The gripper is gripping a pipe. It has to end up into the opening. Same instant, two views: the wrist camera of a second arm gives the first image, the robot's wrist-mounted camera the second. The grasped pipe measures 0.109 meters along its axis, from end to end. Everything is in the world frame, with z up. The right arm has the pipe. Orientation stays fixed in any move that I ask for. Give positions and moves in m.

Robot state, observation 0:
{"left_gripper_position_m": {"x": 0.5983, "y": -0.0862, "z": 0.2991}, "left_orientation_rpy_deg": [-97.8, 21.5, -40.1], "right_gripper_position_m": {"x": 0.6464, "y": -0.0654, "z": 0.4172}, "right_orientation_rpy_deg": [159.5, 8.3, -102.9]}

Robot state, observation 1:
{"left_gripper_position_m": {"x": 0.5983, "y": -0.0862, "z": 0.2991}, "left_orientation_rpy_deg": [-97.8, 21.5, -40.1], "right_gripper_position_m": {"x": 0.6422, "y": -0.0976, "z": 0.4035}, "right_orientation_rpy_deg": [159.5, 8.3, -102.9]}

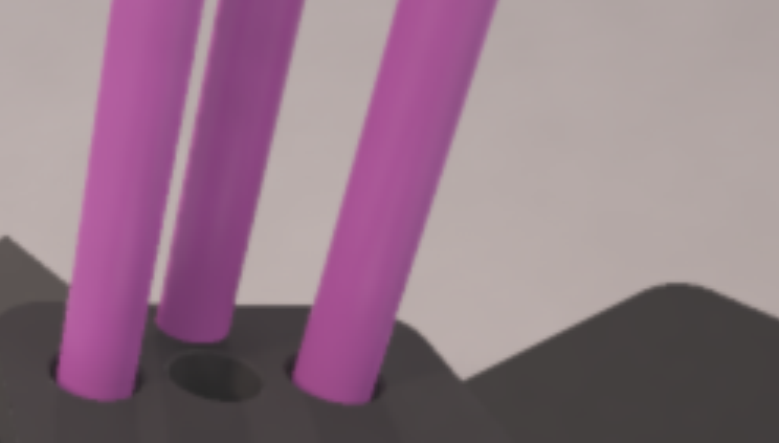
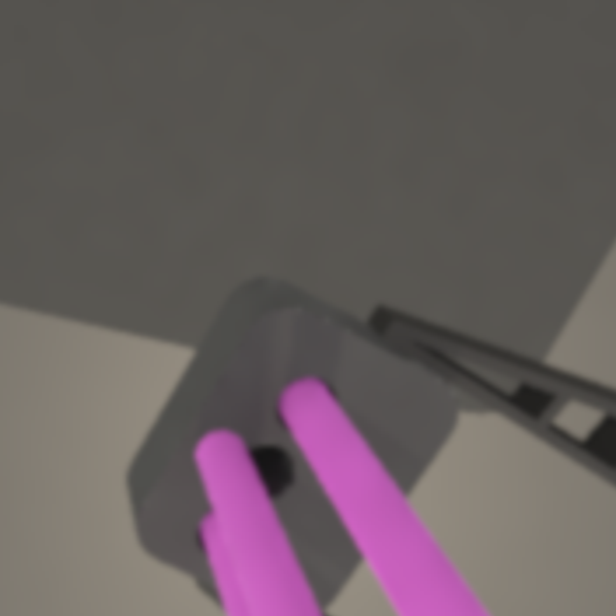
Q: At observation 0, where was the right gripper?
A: {"x": 0.6464, "y": -0.0654, "z": 0.4172}
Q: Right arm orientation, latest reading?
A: [159.5, 8.3, -102.9]
